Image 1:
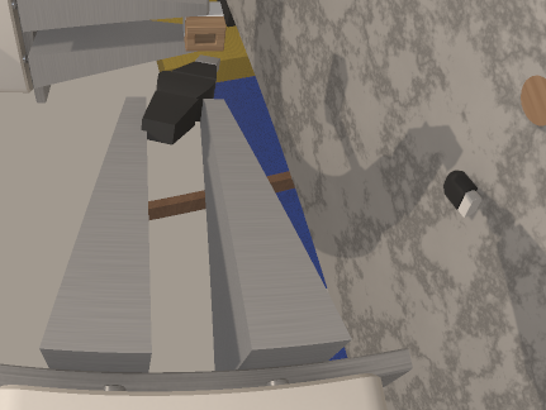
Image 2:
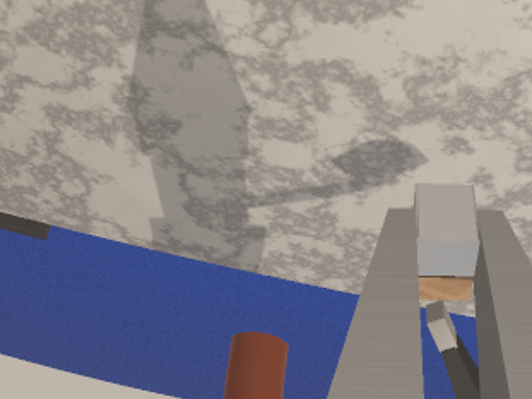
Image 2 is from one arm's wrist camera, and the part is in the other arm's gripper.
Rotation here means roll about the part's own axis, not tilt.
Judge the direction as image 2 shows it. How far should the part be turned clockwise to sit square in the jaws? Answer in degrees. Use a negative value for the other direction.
+4
